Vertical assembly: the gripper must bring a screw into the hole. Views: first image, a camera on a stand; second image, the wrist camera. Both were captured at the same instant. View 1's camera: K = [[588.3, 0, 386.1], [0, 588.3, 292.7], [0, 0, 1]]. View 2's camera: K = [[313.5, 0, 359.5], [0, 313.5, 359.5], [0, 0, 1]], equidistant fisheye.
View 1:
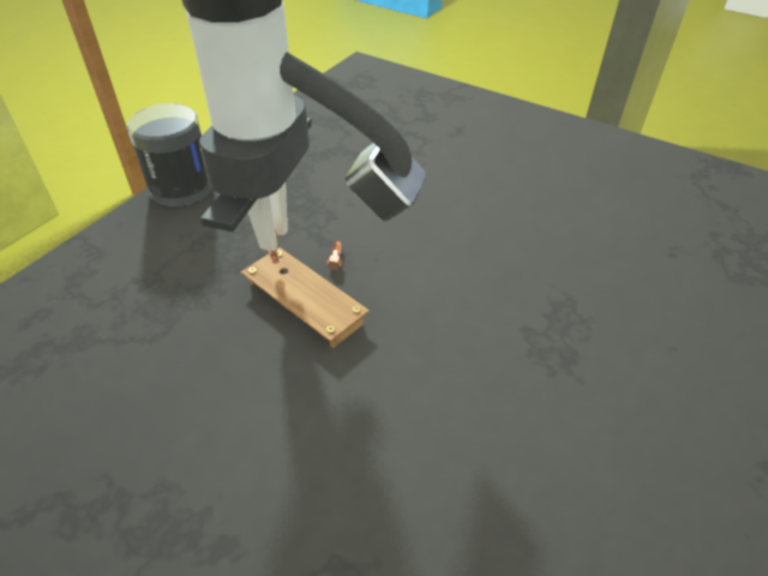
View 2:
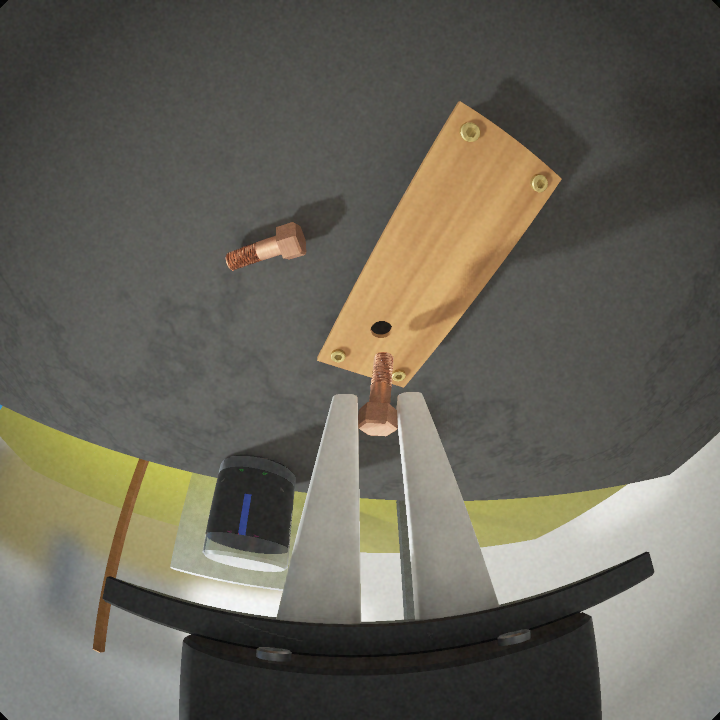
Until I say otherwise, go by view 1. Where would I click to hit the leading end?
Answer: (276, 261)

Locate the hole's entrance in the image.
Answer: (283, 271)

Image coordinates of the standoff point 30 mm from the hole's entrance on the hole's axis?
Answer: (278, 237)

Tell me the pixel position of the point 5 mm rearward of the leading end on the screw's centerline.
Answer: (274, 255)

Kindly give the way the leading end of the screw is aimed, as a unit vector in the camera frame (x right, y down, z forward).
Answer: [0.12, 0.81, 0.57]

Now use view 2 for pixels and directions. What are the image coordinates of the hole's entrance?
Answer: (381, 329)

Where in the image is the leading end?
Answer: (384, 357)

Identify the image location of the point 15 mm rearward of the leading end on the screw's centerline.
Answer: (379, 401)

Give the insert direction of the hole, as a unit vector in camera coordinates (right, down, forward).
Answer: [-0.01, -0.69, 0.72]

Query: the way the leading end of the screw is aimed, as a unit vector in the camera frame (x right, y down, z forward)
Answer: [0.12, -0.81, 0.58]

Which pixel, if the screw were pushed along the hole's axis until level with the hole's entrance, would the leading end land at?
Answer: (382, 340)

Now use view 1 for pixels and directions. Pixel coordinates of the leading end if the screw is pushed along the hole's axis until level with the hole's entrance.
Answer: (277, 270)

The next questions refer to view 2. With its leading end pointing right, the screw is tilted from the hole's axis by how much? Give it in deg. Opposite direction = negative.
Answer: 9

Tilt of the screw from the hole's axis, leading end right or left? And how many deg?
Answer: 9 degrees right

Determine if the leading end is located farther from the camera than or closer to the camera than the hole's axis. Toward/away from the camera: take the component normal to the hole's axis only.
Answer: Farther

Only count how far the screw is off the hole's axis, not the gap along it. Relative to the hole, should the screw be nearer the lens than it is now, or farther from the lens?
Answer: Nearer

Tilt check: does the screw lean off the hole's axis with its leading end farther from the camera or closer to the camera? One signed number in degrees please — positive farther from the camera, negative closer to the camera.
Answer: -10

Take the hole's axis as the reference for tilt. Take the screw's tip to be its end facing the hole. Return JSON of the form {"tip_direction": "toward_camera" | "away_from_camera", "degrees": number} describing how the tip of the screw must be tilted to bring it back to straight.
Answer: {"tip_direction": "away_from_camera", "degrees": 10}
